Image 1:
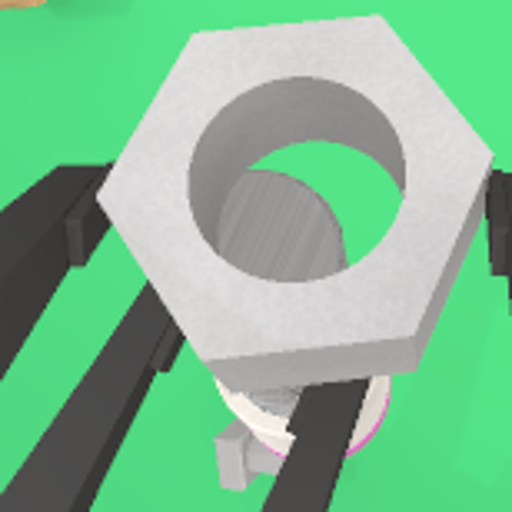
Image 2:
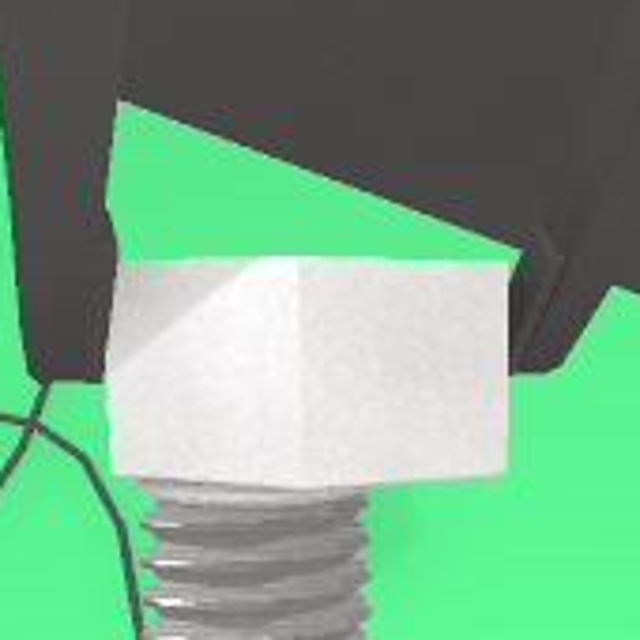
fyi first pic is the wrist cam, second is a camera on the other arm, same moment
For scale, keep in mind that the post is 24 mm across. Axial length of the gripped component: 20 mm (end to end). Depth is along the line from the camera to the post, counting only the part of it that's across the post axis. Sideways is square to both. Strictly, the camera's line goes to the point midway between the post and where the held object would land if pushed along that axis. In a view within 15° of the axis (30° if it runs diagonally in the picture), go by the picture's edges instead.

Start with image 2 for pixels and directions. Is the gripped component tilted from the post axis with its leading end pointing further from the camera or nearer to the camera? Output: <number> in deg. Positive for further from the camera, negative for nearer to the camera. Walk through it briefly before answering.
If it were straight, the gripped component would be seen about 83° from end-on
It's seen about 84° from end-on
Its tail end leans 84 - 83 = 1° further from the camera, so its leading end points nearer to the camera
Final answer: -1
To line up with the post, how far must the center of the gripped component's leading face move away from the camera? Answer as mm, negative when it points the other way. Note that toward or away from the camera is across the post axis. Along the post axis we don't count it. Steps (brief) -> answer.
Image 2: leading end at (317, 463), post at (254, 471)
Image 1: leading end at (313, 230), post at (250, 253)
Let g be the gap along the axis, d the offset away from image 2's camera, and s the offset to the right in image 2
s ≈ 6.5 mm
In image 2 it looks 0.8 mm out along the axis: 0.99 g + 0.12 d = 0.8
In image 1 it looks 8.3 mm across the axis (right is positive): 0.74 d + 0.67 s = 8.3
Solving: g = 0.2 mm, d = 5.3 mm
Final answer: -5.3
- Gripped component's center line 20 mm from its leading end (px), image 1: (297, 176)
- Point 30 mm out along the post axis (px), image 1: (210, 172)
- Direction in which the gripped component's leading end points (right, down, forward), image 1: [-0.02, 0.44, 0.90]
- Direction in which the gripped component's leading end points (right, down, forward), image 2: [0.00, 0.98, 0.18]
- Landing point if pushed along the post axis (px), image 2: (317, 465)
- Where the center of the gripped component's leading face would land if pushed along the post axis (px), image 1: (313, 230)
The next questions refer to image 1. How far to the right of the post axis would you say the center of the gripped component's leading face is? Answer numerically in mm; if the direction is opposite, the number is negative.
+8.3
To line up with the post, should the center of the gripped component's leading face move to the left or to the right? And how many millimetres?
Left, 8.3 mm
